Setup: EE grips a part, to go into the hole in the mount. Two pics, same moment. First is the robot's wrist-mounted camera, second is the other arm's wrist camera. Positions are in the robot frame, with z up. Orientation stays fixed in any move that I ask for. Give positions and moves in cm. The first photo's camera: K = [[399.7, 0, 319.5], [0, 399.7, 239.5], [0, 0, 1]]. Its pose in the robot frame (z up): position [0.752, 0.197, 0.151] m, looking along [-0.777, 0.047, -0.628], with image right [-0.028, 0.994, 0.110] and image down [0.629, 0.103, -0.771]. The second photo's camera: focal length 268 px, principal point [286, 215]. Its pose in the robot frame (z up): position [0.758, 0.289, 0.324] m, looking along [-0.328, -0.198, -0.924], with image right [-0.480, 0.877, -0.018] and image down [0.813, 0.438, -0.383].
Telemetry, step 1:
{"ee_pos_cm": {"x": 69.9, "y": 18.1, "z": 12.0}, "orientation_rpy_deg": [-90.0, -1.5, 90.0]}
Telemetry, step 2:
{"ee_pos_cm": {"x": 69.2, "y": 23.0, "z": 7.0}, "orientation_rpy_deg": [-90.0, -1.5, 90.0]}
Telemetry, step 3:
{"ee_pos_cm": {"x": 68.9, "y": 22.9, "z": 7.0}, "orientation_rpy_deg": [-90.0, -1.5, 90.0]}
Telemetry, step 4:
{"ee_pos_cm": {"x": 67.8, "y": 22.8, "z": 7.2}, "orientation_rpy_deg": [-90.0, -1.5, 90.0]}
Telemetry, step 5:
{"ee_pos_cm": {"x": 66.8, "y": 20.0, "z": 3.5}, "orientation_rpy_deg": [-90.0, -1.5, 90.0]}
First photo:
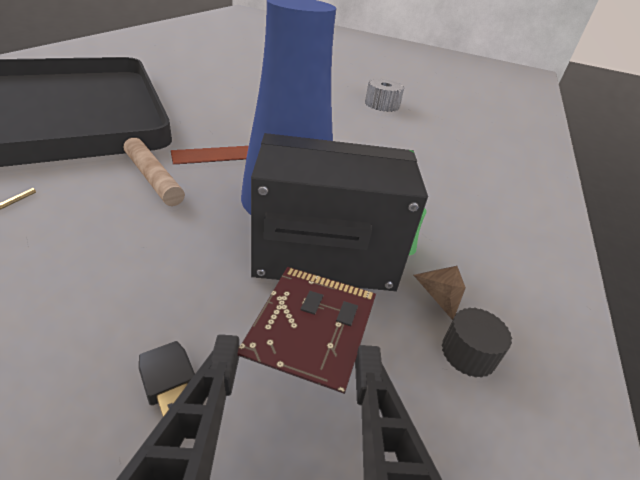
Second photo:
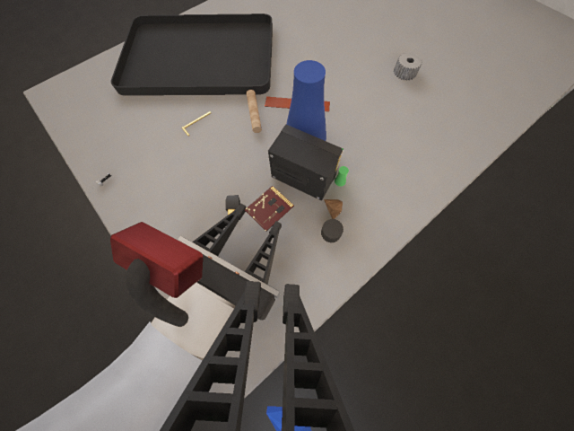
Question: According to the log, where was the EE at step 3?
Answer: {"x": 68.9, "y": 22.9, "z": 7.0}
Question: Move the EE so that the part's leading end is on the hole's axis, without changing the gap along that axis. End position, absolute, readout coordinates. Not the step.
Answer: {"x": 66.8, "y": 19.3, "z": 3.7}
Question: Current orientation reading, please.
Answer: [-90.0, -1.5, 90.0]
